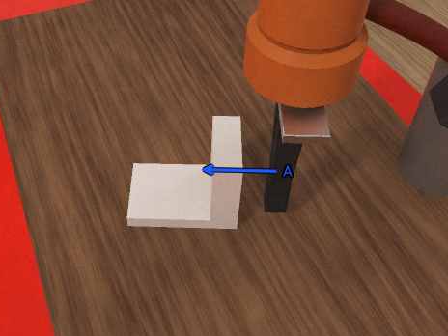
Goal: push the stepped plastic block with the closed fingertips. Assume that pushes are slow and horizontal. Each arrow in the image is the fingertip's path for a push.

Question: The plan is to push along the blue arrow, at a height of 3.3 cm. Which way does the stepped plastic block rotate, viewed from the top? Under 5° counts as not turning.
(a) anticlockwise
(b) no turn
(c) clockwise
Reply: b
